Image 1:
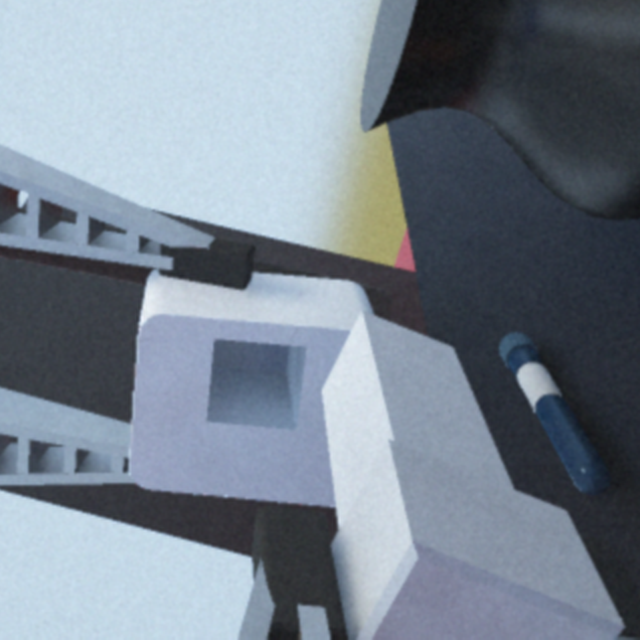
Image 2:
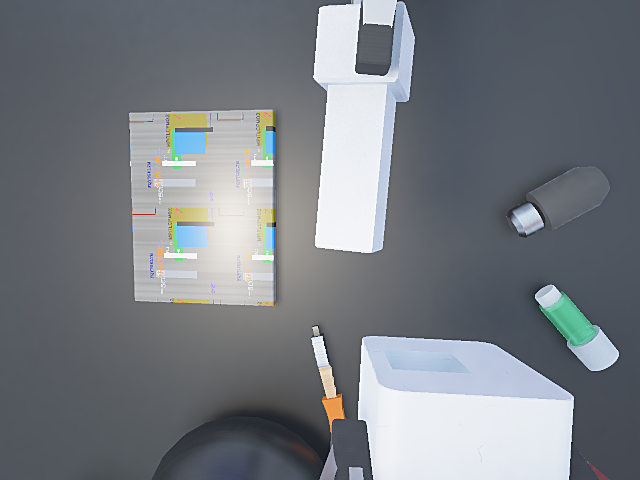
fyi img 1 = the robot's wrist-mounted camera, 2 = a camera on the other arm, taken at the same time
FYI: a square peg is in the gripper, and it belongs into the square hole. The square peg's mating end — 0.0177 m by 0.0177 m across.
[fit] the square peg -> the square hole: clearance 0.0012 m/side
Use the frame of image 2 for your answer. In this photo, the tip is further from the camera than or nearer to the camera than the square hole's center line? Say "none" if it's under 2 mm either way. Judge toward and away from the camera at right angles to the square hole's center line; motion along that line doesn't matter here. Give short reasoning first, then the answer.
Image 2: tip at (349, 248), square hole at (423, 360)
Image 1: tip at (386, 367), square hole at (255, 384)
Let g be the gap along the axis, d the offset away from image 2's camera, and s the offset to the right in image 2
s ≈ -23.2 mm
In image 2 it looks 31.7 mm out along the axis: 0.97 g + 0.25 d + 0.02 s = 31.7
In image 1 it looks 24.0 mm across the axis (right is positive): 0.95 d - 0.32 s = 24.0
Solving: g = 28.7 mm, d = 17.4 mm
Answer: Further
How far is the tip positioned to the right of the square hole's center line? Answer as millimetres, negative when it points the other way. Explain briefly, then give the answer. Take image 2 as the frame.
Tip at (349, 248), square hole at (423, 360)
Gap along the axis ≈ 28.8 mm
Pushed straight in, it lands at (345, 339)
Its miss has a component of 79.4 px to the left
Scale that way ≈ 3.42 px/mm
Offset = 79.4 / 3.42 = 23.2 mm
Answer: -23.2
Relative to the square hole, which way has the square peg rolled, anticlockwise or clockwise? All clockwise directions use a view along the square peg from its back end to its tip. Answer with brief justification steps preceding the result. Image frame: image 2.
Across its tip, its midline runs from (325, 246) to (375, 251)
Matched to the square hole, that would run from (323, 246) to (375, 250)
So it's rolled about 17° clockwise
Answer: Clockwise
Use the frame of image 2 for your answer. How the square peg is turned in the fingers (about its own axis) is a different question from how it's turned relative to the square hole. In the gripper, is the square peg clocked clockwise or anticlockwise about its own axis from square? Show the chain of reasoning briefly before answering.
Across its tip, its midline runs from (325, 246) to (375, 251)
Square in the fingers, that would run from (323, 246) to (375, 250)
So it's rolled about 17° clockwise
Answer: Clockwise
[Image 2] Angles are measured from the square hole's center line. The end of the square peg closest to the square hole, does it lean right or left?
It leans left.
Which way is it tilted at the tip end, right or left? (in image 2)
left
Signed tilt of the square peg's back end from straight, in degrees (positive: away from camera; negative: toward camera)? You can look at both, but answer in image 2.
-3°
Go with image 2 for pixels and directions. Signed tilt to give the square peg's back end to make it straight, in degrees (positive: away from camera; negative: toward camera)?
+3°
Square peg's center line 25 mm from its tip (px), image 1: (406, 444)
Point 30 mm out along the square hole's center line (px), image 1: (263, 460)
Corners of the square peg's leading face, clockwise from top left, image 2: (317, 247), (332, 244), (380, 250), (370, 253)
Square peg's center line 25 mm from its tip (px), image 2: (356, 169)
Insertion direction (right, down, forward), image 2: [-0.05, 1.00, 0.01]
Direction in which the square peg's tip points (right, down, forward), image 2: [-0.08, 0.99, 0.06]
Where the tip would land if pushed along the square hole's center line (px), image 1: (360, 306)
